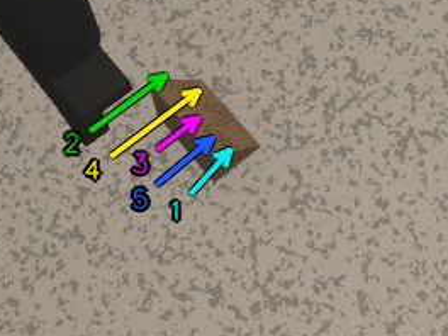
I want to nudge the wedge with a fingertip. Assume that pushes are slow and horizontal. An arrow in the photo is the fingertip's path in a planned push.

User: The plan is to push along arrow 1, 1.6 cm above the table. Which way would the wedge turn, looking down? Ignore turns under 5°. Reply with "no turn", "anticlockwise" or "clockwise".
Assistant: anticlockwise
